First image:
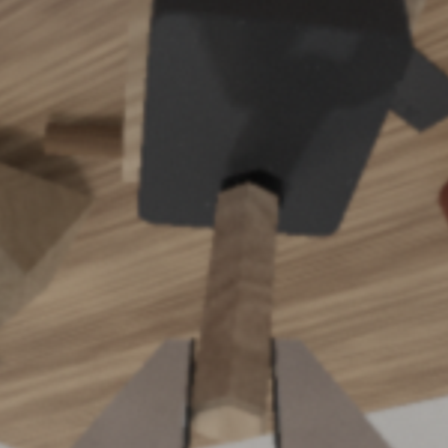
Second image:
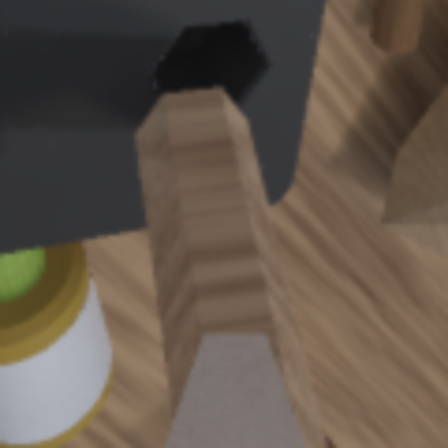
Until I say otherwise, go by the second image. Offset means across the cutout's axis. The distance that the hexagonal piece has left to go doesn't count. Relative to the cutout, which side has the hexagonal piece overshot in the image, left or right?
Left
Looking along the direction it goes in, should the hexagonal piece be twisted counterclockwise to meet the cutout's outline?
No.
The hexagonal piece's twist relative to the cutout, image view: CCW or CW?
CCW
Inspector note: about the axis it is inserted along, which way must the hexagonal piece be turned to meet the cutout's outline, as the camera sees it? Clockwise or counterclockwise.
clockwise
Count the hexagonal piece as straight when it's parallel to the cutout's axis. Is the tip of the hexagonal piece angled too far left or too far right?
Too far right
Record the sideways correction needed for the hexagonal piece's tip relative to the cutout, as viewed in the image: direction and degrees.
Left, 10.8°
